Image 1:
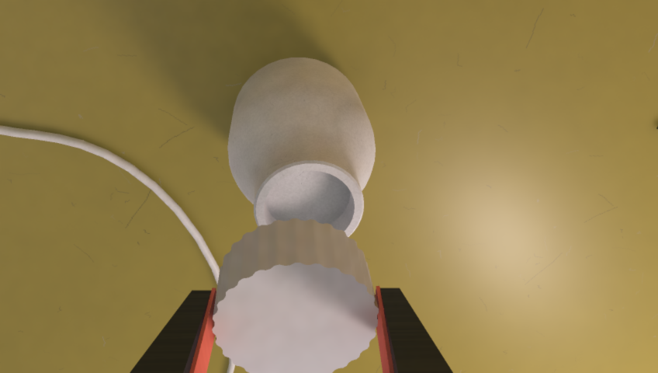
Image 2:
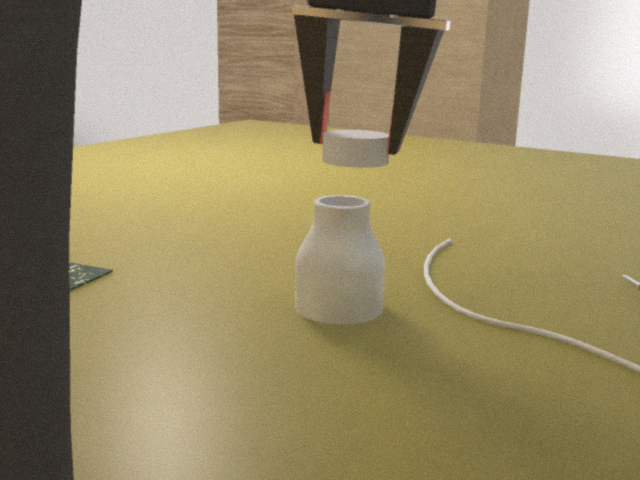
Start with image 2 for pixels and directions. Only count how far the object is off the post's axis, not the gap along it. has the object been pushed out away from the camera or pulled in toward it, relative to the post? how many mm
pushed out away from the camera, 5 mm

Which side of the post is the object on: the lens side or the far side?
the far side

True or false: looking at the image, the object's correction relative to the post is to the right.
False

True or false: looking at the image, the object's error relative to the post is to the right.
True

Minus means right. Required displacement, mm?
8 mm
